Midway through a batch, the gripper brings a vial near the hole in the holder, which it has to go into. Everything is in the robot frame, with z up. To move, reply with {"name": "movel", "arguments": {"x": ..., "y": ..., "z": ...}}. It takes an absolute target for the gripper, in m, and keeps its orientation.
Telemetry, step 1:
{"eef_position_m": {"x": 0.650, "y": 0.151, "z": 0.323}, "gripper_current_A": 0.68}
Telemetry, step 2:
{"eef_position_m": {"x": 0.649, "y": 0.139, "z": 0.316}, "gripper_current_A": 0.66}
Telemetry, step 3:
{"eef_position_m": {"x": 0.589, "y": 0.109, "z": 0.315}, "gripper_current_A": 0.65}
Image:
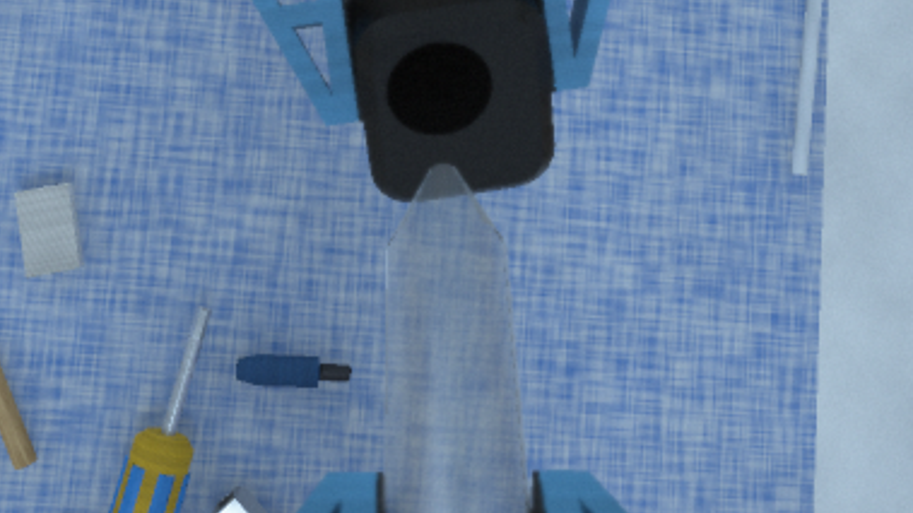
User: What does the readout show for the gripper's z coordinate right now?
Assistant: 0.315
